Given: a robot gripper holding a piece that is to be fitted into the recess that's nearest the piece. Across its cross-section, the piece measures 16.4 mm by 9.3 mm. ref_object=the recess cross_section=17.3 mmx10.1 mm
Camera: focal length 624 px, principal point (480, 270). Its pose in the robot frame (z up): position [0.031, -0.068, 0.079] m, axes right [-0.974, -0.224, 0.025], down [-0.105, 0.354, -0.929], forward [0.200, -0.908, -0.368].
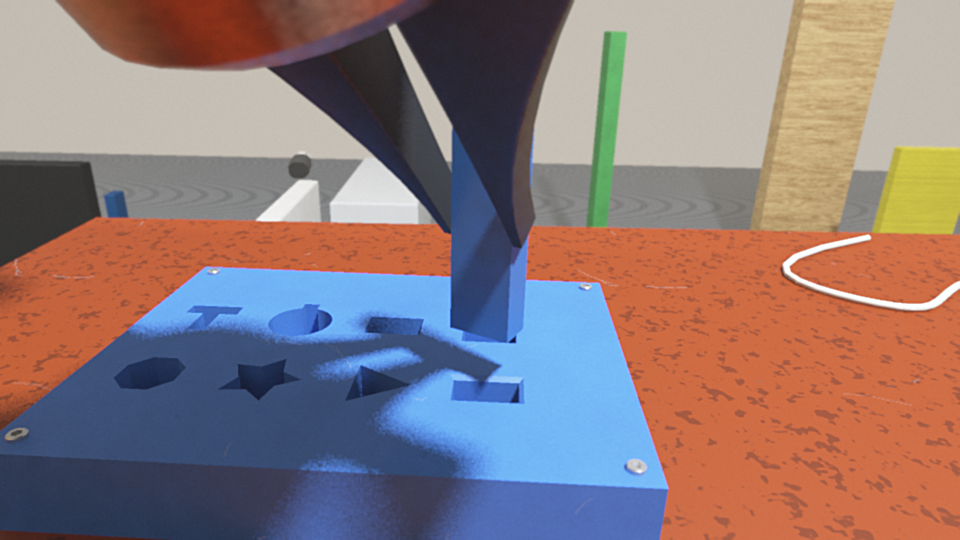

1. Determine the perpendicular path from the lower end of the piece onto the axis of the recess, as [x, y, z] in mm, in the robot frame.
[-1.7, 7.0, 0.0]
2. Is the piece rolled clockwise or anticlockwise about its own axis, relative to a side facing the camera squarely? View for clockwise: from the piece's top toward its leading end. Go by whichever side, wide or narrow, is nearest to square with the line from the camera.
clockwise
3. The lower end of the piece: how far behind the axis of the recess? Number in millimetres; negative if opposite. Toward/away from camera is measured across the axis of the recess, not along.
7.2
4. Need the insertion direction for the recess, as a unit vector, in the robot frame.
[0.00, 0.00, -1.00]
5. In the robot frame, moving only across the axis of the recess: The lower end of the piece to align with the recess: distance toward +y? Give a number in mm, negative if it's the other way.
7.0
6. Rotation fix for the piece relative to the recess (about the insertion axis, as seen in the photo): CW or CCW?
CCW
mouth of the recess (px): (485, 388)
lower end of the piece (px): (486, 328)
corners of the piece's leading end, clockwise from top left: (450, 327), (467, 314), (523, 328), (507, 343)
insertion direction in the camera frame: [-0.03, 0.93, 0.37]
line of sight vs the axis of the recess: 58°
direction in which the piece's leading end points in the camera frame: [-0.03, 0.93, 0.37]
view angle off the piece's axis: 63°
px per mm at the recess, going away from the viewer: 2.1
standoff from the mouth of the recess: 13.5 mm
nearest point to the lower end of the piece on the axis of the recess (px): (487, 341)
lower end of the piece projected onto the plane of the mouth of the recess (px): (485, 373)
